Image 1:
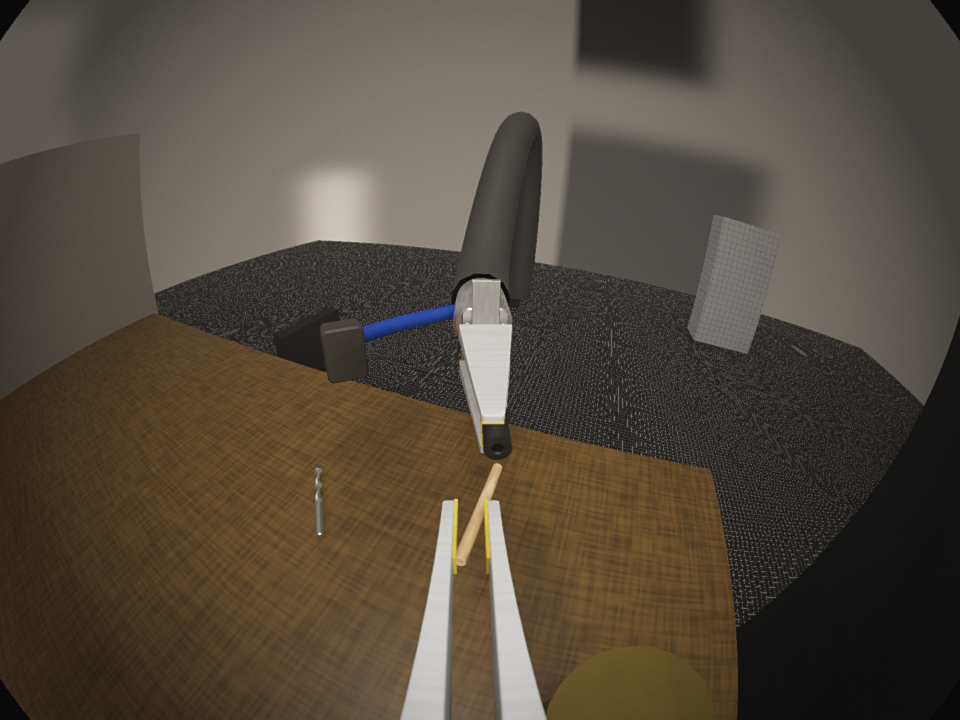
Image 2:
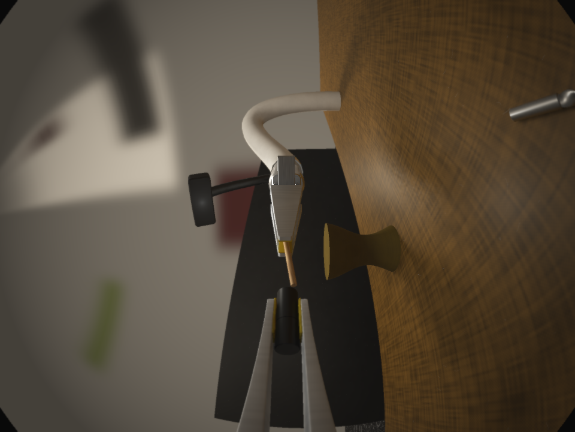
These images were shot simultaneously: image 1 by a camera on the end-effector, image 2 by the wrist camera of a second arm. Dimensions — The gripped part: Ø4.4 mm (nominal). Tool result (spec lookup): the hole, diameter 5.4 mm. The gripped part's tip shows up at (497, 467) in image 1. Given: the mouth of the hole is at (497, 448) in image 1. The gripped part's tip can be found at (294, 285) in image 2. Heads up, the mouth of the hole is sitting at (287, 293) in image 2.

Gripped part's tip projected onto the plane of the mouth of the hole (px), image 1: (496, 456)
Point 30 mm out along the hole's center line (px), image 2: (287, 266)
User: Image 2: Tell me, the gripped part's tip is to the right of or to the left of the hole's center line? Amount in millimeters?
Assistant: Right, 4 mm
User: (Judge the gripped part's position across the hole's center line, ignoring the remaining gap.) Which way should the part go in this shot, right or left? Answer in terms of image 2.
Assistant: It should go left.
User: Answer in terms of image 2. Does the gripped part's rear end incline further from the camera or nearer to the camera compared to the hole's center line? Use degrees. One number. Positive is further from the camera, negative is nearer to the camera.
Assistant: -16
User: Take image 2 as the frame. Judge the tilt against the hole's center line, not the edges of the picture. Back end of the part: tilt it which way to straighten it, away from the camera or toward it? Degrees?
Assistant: Away from the camera, 16°
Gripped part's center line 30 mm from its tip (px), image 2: (287, 252)
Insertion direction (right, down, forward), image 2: [0.00, 0.42, -0.91]
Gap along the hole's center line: 8 mm
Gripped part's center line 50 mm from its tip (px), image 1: (467, 543)
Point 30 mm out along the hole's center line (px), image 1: (502, 495)
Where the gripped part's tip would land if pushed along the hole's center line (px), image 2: (294, 293)
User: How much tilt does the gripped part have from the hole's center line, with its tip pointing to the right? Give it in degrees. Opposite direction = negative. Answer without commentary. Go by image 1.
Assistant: 15
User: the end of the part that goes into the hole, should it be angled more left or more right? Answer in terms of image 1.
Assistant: left
